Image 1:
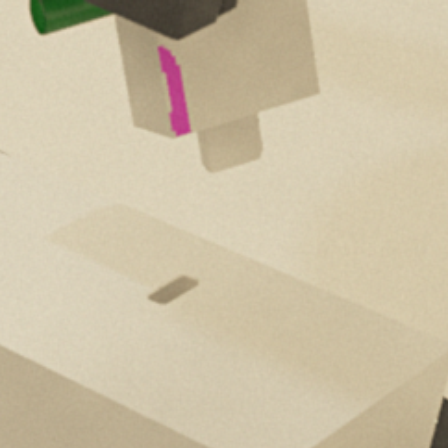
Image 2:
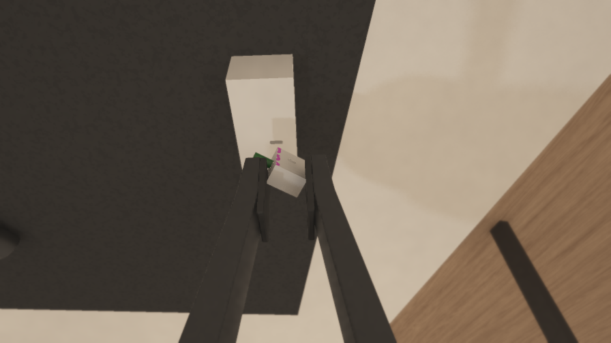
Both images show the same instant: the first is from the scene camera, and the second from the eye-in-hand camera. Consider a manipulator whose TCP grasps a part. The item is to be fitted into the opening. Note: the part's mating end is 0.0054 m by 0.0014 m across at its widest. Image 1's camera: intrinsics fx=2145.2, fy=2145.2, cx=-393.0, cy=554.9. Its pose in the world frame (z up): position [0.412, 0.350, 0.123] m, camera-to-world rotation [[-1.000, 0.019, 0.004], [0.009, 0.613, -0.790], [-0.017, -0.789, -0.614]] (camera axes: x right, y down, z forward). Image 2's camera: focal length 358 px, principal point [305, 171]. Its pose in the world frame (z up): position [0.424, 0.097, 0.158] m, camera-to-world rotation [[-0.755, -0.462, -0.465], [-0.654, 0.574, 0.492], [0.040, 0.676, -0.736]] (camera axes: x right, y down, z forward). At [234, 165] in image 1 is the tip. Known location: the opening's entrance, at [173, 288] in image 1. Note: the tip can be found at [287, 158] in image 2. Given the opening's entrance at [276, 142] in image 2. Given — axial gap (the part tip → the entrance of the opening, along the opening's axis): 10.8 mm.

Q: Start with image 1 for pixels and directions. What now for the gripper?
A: Swing the part's rear end 18 degrees right and 12 degrees towards the camera, pivoting on its tip. Roll it 30 degrees counterclockwise, as seen from its rear end. Move the part 3.3 mm left and 4.0 mm towards the camera. Then slide it straight in.

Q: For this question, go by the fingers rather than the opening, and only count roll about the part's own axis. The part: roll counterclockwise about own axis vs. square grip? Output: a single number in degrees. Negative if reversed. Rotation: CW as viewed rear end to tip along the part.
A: -30
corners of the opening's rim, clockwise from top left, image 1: [144, 296], [183, 272], [202, 281], [163, 305]
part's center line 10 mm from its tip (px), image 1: [216, 53]
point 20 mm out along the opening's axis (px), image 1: [207, 83]
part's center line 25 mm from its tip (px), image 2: [286, 178]
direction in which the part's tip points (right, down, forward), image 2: [-0.04, -0.36, 0.93]
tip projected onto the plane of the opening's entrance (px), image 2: [287, 143]
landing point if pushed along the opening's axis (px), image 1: [214, 272]

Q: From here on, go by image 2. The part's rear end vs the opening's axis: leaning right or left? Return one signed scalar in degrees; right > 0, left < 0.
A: -1
